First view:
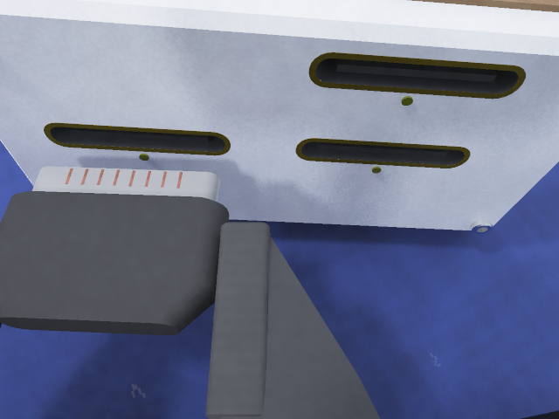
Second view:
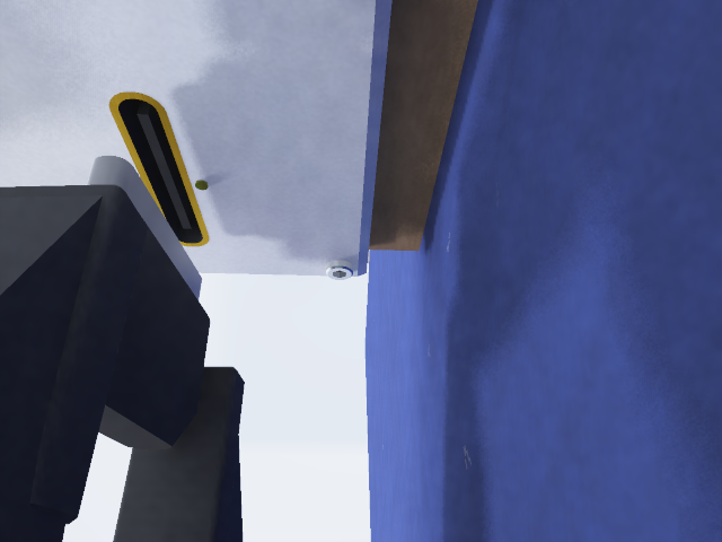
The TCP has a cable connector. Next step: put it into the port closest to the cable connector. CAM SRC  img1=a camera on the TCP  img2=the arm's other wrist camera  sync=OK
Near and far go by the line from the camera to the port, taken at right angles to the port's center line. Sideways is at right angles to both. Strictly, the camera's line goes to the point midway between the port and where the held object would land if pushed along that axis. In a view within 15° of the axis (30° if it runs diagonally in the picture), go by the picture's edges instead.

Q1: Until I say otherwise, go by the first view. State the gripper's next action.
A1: Turn the cable connector 5° clockwise, as seen from its rear end. Then push it straight in.
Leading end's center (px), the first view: (131, 175)
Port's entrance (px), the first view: (139, 139)
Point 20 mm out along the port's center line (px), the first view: (119, 227)
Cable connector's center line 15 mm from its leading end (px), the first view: (111, 246)
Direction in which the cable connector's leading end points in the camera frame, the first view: [0.04, -0.85, 0.52]
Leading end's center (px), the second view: (156, 229)
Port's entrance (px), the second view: (167, 183)
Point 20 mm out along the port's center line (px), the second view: (140, 296)
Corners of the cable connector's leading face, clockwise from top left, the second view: (88, 155), (127, 155), (205, 281), (177, 281)
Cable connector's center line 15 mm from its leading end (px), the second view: (136, 323)
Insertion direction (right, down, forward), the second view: [0.00, -0.86, 0.51]
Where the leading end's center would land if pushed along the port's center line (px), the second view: (167, 183)
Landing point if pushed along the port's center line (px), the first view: (139, 140)
